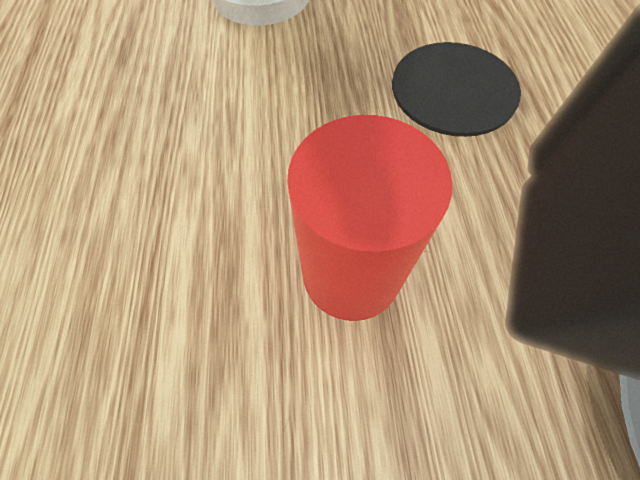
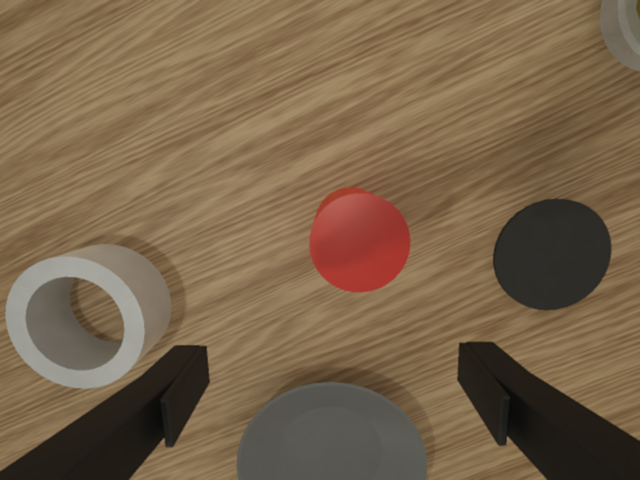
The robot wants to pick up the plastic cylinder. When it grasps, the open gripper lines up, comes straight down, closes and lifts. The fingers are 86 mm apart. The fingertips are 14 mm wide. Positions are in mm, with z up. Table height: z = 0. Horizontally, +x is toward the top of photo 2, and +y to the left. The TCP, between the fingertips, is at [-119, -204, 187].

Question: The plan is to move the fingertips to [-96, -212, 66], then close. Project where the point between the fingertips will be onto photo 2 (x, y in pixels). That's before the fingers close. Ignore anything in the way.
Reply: [342, 236]

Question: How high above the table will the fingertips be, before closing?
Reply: 66 mm

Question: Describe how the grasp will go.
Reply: It's held firmly, and lifts cleanly.
